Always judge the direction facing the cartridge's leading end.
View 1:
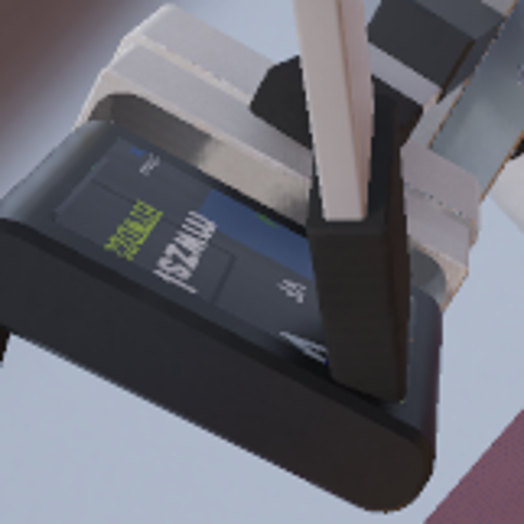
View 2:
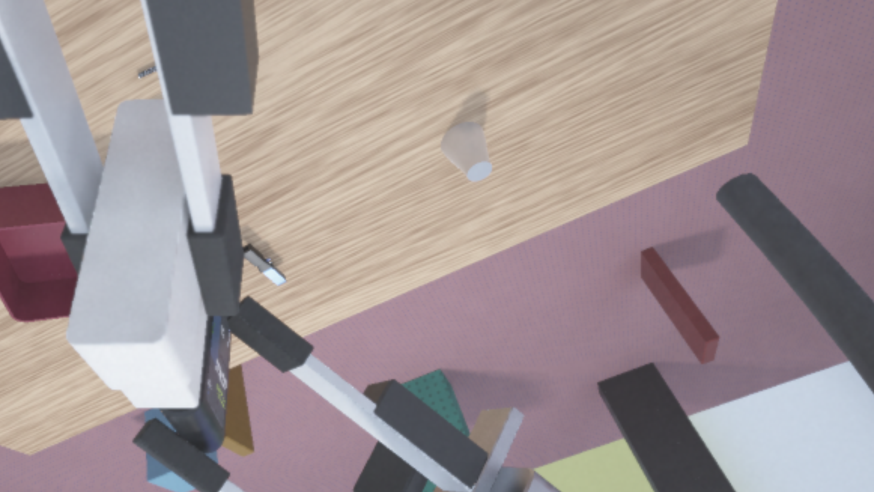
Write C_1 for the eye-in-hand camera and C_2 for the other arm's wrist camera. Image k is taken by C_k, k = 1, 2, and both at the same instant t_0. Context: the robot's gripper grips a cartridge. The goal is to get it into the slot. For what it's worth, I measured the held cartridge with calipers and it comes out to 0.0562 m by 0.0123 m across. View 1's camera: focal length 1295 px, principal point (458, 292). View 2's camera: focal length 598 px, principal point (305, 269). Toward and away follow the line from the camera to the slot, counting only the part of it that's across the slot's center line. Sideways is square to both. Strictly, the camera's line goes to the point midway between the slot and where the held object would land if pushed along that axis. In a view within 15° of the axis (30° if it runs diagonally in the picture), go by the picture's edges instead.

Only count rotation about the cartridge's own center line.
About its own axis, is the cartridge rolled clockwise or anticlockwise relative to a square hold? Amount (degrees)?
Anticlockwise, 32 degrees
